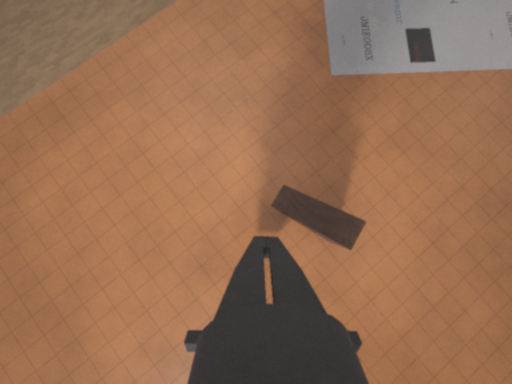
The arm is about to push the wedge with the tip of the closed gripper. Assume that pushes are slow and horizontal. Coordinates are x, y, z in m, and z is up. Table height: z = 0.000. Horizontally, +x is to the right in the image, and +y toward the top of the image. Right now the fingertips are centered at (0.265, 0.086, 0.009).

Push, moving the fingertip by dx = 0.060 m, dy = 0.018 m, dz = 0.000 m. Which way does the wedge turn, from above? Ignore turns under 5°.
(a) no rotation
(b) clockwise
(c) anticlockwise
c

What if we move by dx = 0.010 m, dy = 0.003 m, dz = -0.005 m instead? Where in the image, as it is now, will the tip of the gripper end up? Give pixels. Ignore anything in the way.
(276, 236)
